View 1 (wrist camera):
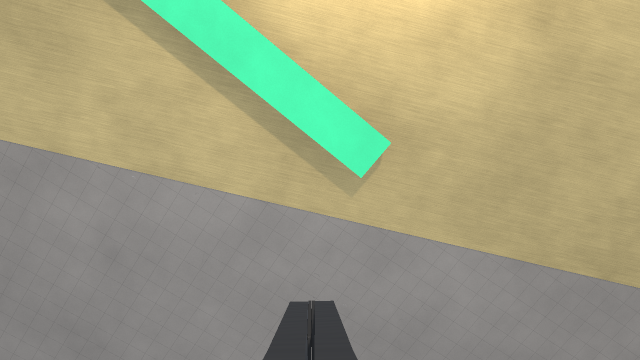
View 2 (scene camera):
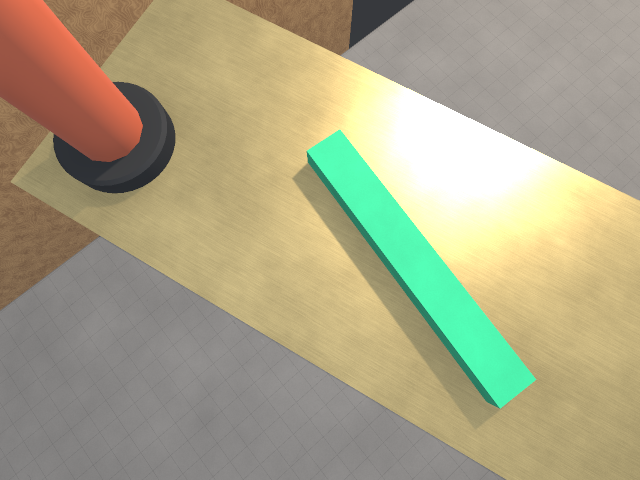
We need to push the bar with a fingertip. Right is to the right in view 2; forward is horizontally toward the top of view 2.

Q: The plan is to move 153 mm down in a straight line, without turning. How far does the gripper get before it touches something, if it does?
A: All the way
